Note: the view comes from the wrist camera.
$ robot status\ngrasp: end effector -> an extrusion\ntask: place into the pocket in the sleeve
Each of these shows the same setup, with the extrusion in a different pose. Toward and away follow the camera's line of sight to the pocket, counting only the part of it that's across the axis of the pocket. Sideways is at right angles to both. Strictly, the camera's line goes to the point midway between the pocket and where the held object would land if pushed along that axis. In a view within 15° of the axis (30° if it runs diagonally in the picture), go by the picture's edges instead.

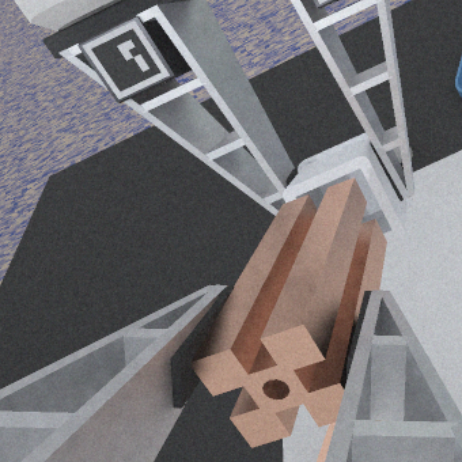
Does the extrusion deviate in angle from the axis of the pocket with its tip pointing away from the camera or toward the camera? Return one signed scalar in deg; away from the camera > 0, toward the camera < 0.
-7
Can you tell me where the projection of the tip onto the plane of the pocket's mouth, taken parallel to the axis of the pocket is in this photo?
(343, 205)

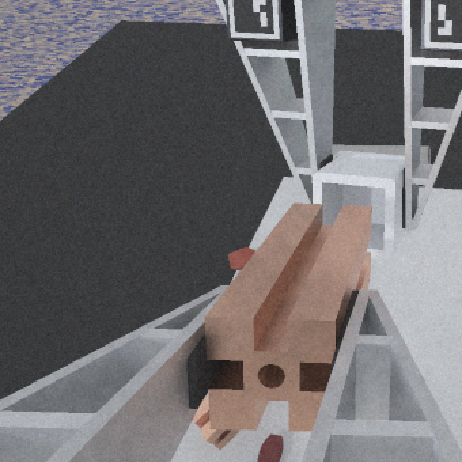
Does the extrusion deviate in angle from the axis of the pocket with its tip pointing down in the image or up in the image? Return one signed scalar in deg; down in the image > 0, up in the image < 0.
-1
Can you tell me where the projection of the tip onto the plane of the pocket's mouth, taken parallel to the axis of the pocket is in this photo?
(361, 207)

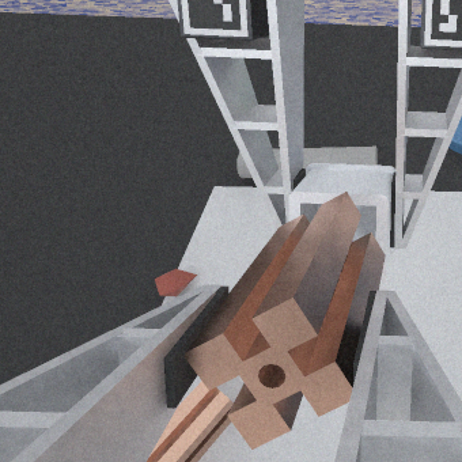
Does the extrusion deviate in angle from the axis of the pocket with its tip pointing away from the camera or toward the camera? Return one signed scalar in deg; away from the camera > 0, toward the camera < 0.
0
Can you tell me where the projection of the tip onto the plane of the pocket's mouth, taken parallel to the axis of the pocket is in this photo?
(336, 232)

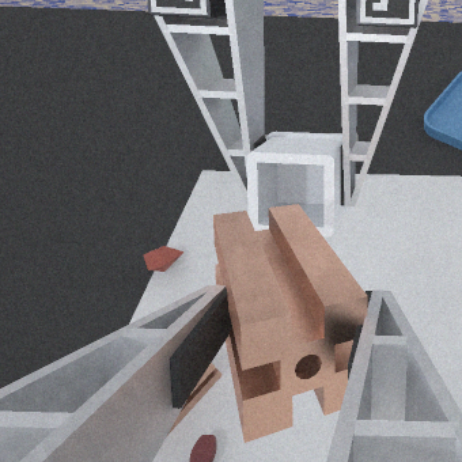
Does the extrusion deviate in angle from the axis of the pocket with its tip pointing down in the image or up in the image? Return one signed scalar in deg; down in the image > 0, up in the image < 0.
0
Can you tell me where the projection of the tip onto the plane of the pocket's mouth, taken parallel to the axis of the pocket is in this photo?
(290, 205)

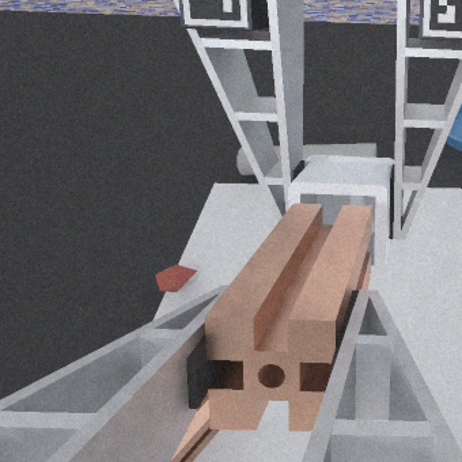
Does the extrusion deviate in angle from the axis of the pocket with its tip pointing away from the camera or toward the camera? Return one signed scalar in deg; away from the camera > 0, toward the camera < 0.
0
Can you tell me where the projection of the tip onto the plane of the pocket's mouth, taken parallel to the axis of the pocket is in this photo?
(337, 230)
